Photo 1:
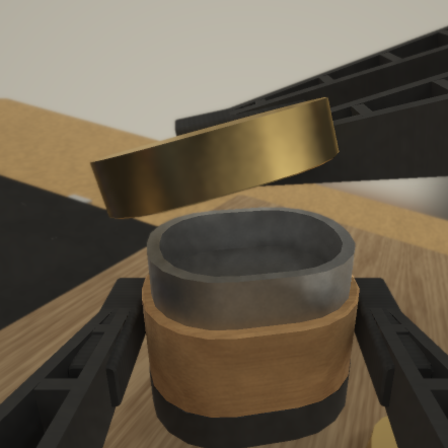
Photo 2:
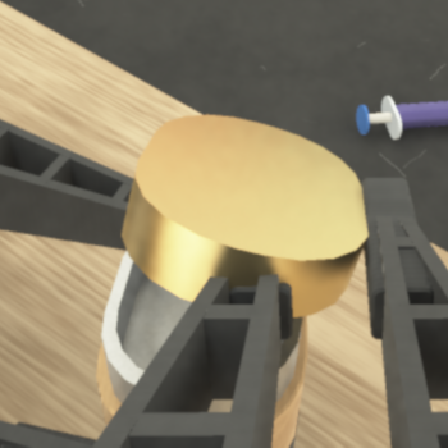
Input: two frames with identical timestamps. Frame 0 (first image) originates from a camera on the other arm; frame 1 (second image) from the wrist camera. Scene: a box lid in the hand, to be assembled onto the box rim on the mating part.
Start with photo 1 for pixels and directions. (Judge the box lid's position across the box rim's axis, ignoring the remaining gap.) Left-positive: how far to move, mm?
-6.8 mm
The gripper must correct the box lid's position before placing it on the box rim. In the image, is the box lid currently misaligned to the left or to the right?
To the left
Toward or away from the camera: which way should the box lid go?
Toward the camera
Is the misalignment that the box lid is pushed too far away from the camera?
Yes
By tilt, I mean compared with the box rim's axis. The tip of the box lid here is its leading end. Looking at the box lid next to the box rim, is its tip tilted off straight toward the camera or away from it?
Its tip is tilted off toward the camera.
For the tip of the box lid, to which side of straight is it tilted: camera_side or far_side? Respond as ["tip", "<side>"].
["tip", "camera_side"]
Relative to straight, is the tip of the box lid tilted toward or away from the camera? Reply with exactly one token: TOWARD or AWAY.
TOWARD
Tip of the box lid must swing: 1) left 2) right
1
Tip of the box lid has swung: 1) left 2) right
2
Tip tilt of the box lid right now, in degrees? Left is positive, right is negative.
-15°
